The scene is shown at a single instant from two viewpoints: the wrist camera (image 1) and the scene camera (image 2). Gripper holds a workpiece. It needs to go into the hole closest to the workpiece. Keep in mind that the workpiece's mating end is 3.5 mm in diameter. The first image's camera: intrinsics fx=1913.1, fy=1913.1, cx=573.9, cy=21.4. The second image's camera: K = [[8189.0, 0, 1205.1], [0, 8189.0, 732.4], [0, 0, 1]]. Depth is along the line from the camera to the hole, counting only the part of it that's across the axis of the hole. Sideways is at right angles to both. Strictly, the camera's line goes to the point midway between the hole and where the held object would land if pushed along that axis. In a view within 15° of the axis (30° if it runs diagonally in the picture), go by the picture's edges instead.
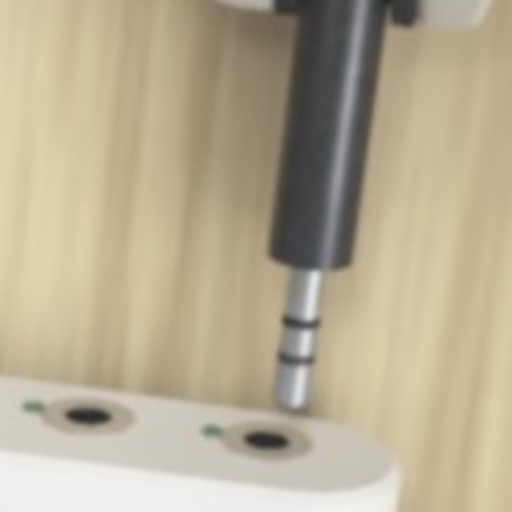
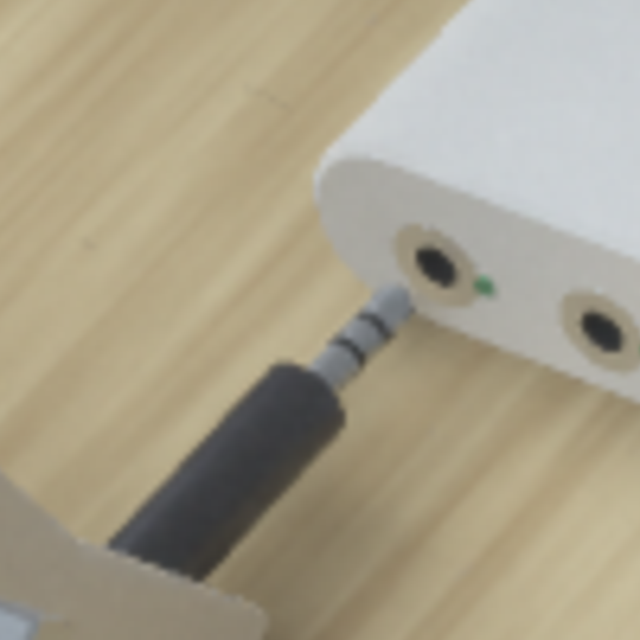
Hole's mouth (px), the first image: (266, 441)
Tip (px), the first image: (289, 403)
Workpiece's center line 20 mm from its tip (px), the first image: (318, 193)
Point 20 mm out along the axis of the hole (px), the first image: (294, 231)
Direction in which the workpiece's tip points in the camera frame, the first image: [-0.15, 0.97, 0.17]
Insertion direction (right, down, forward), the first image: [-0.15, 0.97, 0.17]
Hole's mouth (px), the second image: (436, 266)
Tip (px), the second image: (400, 297)
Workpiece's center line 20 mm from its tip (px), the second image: (263, 444)
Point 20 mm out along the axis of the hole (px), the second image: (300, 413)
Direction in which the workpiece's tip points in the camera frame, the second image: [0.49, -0.63, 0.60]
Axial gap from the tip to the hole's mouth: 0.3 cm
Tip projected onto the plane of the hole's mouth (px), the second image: (422, 273)
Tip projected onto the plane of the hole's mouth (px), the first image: (285, 437)
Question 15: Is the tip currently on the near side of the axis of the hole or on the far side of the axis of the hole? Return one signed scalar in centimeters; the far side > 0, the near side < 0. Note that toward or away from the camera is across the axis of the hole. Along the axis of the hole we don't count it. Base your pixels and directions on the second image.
0.2
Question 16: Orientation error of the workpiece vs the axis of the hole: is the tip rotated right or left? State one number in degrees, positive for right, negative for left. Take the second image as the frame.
0.0
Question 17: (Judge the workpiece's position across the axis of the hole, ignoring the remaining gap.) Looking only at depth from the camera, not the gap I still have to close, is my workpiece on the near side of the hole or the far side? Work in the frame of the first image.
It's on the far side.
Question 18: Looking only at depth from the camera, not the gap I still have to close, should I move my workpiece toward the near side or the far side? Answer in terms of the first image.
Toward the near side.
